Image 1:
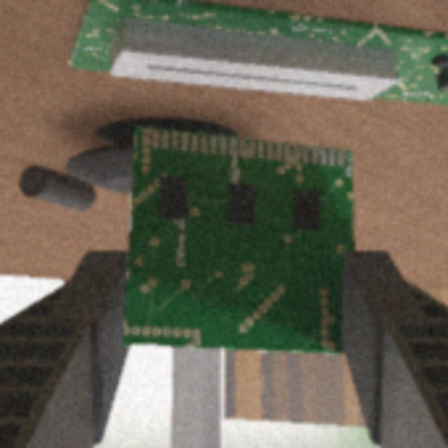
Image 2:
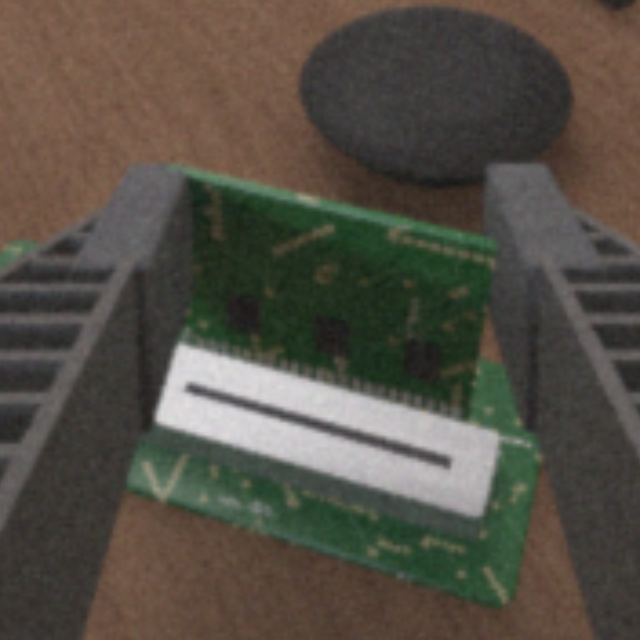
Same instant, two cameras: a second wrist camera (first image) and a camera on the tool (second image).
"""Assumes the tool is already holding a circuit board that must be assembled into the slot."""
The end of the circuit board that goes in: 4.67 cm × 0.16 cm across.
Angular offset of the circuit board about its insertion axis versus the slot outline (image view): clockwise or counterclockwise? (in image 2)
counterclockwise
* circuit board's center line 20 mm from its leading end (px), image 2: x=326, y=304
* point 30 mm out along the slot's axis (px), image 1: x=256, y=216
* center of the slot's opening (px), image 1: x=255, y=77
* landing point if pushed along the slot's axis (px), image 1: x=247, y=75
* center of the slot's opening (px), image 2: x=313, y=423
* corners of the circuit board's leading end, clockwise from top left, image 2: x=192, y=340, x=466, y=413, x=464, y=422, x=188, y=348
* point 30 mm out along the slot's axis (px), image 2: x=311, y=303
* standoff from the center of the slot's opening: 14 mm
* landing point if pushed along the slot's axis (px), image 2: x=325, y=433
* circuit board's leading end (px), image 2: x=324, y=380
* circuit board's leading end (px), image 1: x=247, y=139
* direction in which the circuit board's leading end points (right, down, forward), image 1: [0.02, -0.94, 0.33]

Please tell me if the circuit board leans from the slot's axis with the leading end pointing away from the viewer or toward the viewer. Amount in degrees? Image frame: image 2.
away, 4.6°

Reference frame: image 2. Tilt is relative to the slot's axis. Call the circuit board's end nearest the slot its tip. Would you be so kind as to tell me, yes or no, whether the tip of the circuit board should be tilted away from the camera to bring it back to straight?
No

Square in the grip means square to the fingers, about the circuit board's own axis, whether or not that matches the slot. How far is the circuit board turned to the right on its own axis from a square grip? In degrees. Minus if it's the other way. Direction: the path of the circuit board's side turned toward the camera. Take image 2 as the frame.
-16.1

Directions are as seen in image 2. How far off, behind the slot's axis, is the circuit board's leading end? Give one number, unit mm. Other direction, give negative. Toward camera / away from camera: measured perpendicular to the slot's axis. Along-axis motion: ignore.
-2

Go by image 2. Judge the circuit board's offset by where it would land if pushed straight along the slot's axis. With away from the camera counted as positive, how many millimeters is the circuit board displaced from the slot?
-2 mm

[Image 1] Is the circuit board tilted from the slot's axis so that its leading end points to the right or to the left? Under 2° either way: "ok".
ok
